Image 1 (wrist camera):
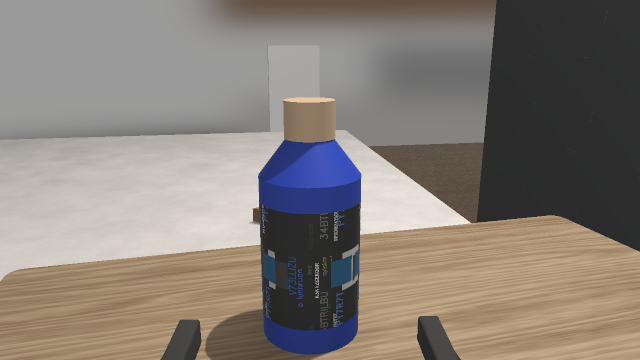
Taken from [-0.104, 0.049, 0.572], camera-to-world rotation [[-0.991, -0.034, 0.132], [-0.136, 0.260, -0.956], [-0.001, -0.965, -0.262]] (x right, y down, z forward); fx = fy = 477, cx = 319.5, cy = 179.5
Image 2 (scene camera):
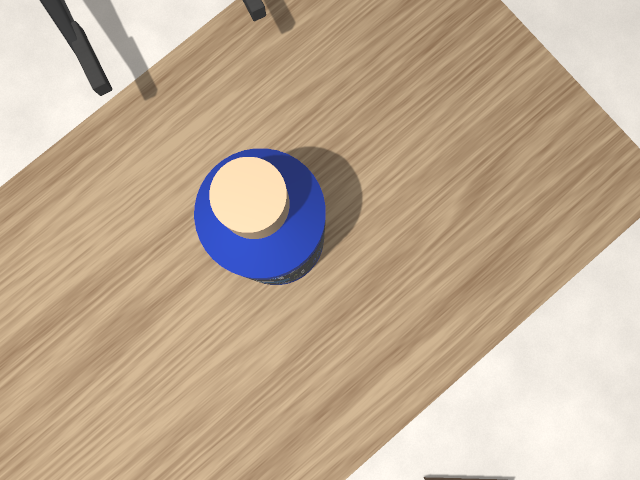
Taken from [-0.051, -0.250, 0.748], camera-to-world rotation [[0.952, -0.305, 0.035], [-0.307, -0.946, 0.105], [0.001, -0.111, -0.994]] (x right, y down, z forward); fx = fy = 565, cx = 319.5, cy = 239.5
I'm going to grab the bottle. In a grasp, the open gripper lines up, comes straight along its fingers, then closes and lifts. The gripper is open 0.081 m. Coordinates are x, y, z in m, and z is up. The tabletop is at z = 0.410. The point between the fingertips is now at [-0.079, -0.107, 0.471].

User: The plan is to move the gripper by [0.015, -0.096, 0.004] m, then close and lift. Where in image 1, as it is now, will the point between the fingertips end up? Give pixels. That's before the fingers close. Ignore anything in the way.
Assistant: [310, 226]

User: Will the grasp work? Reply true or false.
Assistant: true

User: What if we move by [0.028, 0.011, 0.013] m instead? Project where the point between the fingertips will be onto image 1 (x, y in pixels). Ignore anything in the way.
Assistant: [226, 310]

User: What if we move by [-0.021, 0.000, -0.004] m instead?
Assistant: [366, 344]

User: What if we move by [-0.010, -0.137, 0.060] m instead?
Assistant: [360, 118]

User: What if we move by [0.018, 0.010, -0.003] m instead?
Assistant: [257, 349]

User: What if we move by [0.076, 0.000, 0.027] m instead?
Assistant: [112, 251]

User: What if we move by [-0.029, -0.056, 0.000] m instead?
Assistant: [387, 268]

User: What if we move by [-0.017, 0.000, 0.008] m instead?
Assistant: [356, 314]

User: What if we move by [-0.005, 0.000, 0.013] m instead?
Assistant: [323, 299]
